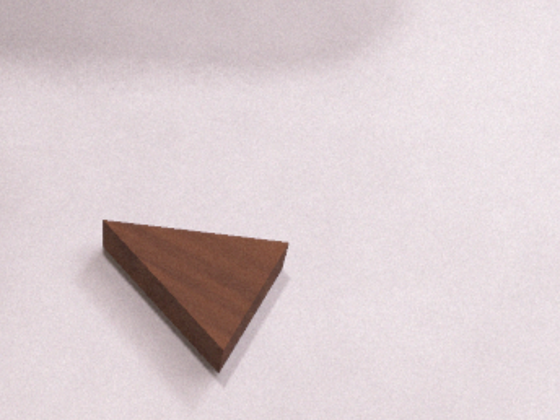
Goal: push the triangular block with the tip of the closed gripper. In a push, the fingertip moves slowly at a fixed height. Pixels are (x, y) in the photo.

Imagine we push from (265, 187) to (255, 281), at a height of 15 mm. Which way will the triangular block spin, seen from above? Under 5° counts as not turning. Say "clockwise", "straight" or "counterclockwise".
clockwise
